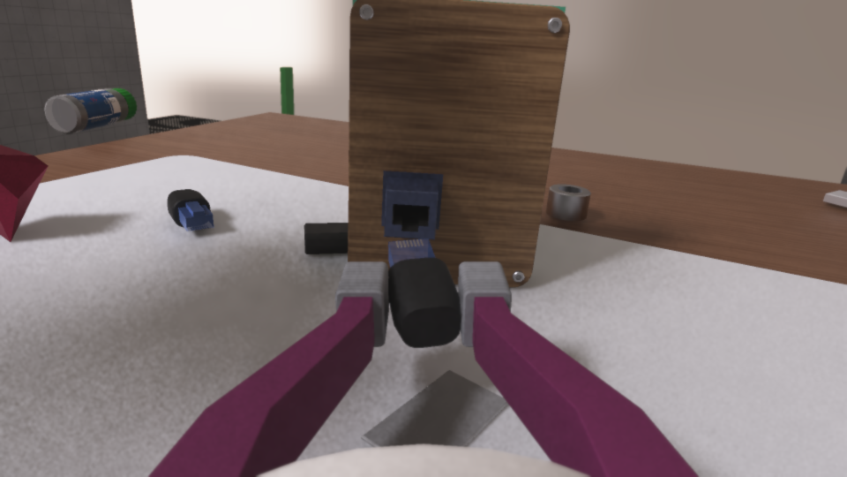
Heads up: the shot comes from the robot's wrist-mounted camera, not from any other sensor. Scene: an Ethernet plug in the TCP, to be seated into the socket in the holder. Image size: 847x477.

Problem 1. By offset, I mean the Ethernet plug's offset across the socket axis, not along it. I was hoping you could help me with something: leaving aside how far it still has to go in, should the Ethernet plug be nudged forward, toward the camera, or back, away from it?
forward
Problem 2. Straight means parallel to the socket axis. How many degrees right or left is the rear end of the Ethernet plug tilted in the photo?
11° right.
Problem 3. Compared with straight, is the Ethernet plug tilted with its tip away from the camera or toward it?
It's tilted with its tip toward the camera.
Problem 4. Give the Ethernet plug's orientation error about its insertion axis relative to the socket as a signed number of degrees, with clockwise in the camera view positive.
-4°
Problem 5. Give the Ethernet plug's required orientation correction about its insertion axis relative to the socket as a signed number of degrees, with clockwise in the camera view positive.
4°
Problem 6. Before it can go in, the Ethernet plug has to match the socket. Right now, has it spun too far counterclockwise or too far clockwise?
counterclockwise
